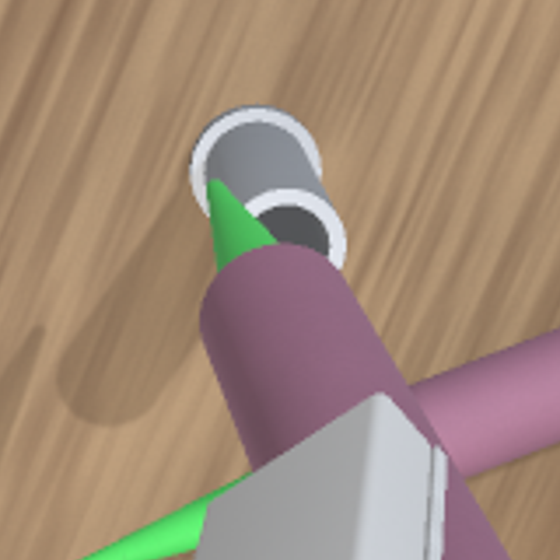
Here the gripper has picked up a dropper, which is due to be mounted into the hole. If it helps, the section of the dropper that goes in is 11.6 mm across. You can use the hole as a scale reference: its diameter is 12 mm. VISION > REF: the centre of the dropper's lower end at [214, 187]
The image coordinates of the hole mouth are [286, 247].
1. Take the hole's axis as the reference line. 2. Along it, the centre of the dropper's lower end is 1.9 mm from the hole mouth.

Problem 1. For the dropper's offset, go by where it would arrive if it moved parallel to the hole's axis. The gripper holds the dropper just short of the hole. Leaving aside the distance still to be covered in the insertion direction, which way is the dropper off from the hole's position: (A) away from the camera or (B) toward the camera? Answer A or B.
B

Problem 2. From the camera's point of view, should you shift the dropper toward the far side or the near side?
The far side

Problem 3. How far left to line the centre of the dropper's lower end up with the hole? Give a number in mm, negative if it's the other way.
-6.4

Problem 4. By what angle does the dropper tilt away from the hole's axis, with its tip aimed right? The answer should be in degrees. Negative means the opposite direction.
-3.1

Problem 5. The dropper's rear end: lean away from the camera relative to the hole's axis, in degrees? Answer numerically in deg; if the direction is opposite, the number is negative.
+6.9

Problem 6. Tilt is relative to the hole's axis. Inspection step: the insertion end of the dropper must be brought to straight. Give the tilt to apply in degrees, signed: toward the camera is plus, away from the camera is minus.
-6.9°

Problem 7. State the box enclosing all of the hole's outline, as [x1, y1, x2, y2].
[241, 204, 329, 289]

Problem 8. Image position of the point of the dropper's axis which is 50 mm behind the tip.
[287, 338]

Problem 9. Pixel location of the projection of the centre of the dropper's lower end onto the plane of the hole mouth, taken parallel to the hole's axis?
[213, 184]

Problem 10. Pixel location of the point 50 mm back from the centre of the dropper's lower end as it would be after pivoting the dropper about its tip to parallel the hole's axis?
[247, 298]
